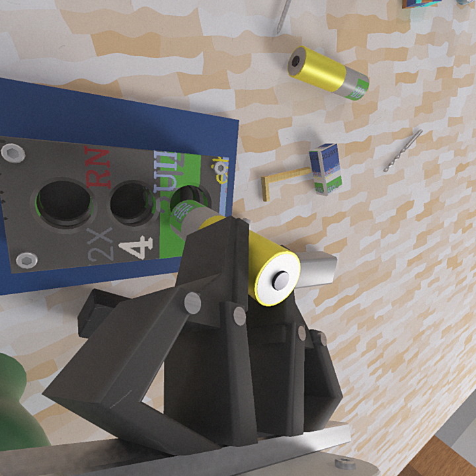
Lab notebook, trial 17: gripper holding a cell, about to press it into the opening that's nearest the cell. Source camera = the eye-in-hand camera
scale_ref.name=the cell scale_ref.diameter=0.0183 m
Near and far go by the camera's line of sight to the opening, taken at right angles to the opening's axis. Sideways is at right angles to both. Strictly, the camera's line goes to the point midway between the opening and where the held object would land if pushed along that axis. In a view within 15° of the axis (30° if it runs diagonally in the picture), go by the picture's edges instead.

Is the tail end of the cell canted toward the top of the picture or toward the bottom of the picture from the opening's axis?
down

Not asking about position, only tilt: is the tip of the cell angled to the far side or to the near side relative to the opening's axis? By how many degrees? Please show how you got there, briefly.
Tip at x=187, y=218
50 mm back along its center line: x=249, y=259
If it were straight, that would be at x=241, y=250
The difference has a component of 12.2 px to the far side
At about 2.36 px/mm, that's 12.2 / 2.36 = 5.2 mm
Its tail end leans asin(5.2 / 50) = 6° that way, so its tip points to the near side
Answer: near side, 6°

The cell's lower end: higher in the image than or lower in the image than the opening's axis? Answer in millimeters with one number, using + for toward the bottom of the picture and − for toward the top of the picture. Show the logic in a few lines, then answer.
Tip at x=187, y=218, opening at x=190, y=205
Gap along the axis ≈ 5.4 mm
Pushed straight in, it lands at x=183, y=216
Its miss has a component of 12.4 px toward the bottom of the picture
Scale that way ≈ 2.02 px/mm
Offset = 12.4 / 2.02 = 6.1 mm
Answer: +6.1
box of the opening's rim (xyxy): [171, 185, 208, 225]
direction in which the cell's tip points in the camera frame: [-0.56, -0.34, 0.76]
